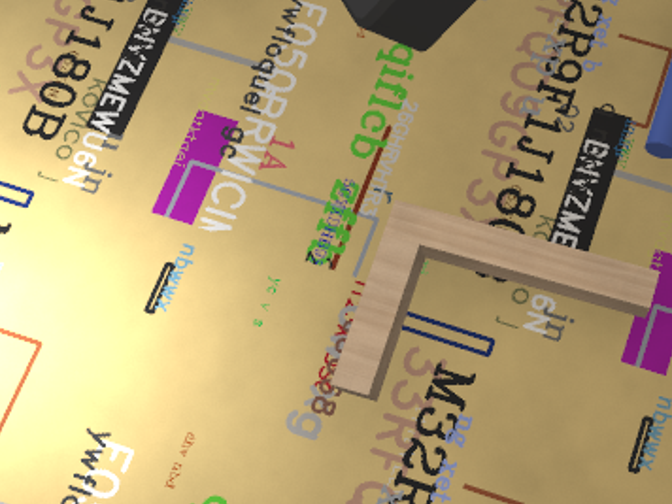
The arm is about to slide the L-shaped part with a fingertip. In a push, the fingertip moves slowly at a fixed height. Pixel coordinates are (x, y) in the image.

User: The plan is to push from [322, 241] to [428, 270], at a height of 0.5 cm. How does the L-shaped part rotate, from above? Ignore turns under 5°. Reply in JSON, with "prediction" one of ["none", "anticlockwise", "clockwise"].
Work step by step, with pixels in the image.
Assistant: In the image, it goes mostly right.
The center of mass is at [470, 280].
The push's line passes through the center of mass.
Pushing right, through the center of mass, slides it with almost no turn.
Answer: {"prediction": "none"}
